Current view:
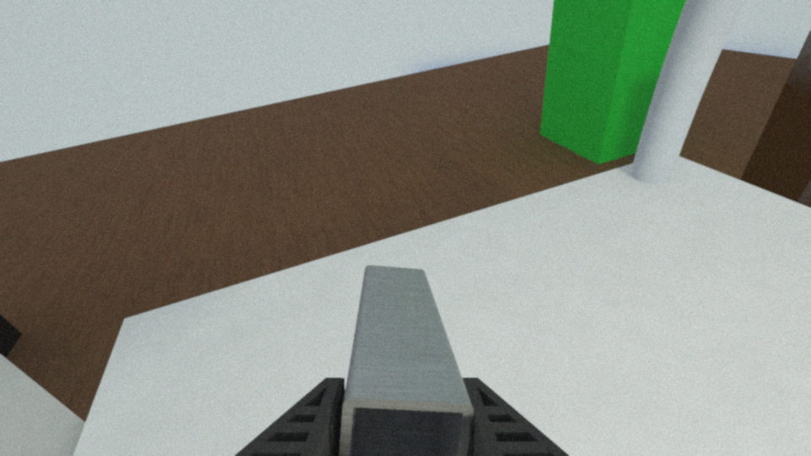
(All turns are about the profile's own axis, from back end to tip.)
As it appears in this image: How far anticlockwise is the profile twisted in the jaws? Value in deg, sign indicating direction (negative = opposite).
-6
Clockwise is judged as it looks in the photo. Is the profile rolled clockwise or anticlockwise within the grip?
Clockwise
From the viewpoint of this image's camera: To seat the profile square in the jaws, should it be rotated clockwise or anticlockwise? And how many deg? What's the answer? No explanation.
Anticlockwise, 6°
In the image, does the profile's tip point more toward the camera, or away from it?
Away
